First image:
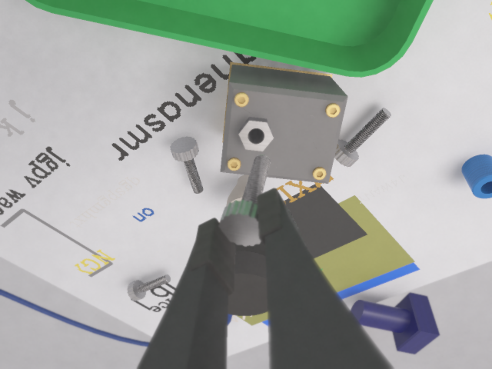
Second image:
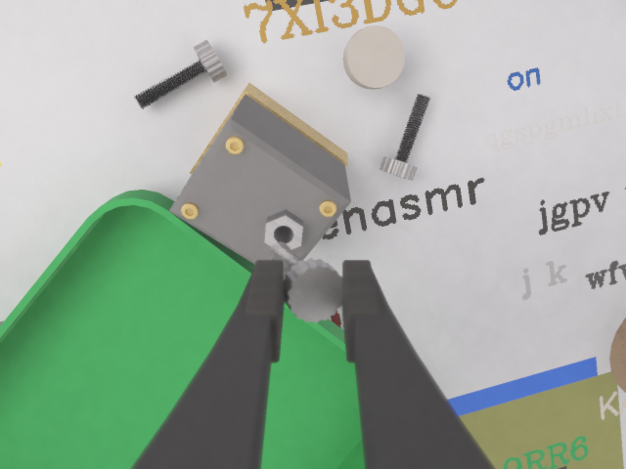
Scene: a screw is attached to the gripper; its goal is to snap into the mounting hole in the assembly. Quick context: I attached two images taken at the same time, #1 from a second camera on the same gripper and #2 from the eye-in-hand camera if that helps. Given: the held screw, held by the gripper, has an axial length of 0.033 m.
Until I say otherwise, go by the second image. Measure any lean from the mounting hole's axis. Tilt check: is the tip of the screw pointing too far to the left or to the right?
left
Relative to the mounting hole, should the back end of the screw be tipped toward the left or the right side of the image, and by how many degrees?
Toward the left side, 17.4 degrees
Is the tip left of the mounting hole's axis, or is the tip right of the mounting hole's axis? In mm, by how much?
0.7 mm left
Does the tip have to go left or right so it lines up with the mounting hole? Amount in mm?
0.7 mm right
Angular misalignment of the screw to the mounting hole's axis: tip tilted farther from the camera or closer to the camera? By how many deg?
11.2 degrees farther
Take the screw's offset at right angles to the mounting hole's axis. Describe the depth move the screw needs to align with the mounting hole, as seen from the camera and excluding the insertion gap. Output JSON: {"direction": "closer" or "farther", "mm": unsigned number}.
{"direction": "farther", "mm": 3.3}
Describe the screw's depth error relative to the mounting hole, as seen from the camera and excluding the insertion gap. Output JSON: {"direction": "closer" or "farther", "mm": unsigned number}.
{"direction": "closer", "mm": 3.3}
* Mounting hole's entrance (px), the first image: x=256, y=136
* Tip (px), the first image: x=262, y=160
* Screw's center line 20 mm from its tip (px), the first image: x=251, y=199
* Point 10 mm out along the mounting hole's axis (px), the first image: x=256, y=145
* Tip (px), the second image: x=279, y=251
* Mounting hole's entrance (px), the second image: x=283, y=234
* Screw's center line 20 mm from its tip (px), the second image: x=300, y=275
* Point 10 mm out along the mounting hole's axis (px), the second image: x=282, y=248
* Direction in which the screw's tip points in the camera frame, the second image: [-0.32, -0.27, 0.91]
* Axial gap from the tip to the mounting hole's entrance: 18.3 mm
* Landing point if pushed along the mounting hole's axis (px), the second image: x=282, y=225
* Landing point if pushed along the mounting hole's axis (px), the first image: x=260, y=142
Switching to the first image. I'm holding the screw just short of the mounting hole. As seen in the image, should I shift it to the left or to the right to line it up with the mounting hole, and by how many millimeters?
To the left, 1.6 mm
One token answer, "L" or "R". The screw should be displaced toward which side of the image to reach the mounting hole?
L
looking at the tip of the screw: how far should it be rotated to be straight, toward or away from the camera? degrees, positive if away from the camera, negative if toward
+15.8°
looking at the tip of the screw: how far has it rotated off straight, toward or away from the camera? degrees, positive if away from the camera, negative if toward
-15.8°
